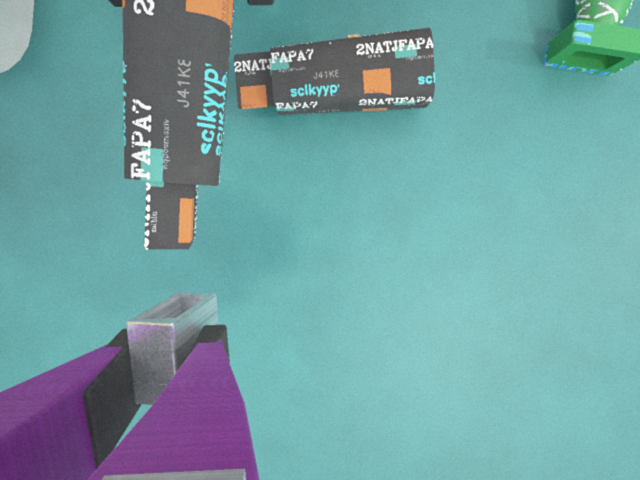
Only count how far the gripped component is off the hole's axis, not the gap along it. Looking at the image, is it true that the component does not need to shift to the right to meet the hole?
Yes
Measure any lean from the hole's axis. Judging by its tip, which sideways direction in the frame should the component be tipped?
Right
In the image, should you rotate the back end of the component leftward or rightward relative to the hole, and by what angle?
Leftward, 7°
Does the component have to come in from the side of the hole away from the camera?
No
